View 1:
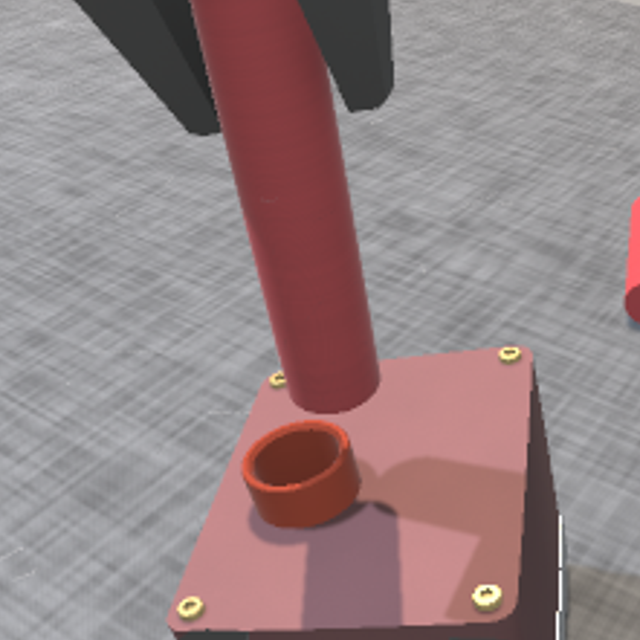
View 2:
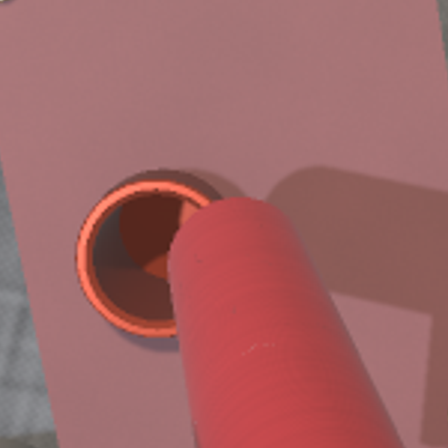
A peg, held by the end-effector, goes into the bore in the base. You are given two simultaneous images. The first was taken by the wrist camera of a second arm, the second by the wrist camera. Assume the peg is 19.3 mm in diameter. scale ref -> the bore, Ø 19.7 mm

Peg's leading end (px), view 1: (333, 381)
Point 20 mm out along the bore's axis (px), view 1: (267, 378)
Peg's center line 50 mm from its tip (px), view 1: (289, 173)
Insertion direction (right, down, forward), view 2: [-0.03, -0.14, 0.99]
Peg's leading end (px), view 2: (237, 264)
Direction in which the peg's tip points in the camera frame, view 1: [0.14, 0.70, 0.70]
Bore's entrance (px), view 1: (294, 453)
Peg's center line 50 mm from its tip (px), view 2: (288, 425)
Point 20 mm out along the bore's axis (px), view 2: (140, 289)
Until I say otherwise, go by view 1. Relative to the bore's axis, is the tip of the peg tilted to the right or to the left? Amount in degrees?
Left, 3 degrees
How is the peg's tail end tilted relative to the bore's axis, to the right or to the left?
Right
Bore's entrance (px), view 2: (156, 259)
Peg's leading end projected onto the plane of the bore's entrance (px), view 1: (354, 446)
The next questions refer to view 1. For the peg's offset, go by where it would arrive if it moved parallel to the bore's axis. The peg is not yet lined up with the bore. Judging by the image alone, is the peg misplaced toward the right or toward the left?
Toward the right
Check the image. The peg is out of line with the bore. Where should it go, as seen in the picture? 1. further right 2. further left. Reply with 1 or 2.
2
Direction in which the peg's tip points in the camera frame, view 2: [-0.18, -0.27, 0.95]
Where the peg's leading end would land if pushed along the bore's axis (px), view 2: (243, 240)
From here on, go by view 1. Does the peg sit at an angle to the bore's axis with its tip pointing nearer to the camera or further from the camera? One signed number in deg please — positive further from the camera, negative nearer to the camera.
+11
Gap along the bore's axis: 17.2 mm
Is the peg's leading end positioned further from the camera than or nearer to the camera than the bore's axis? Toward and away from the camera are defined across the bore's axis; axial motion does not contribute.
Nearer
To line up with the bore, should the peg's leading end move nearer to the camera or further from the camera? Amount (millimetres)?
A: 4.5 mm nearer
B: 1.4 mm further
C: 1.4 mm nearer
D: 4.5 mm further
D
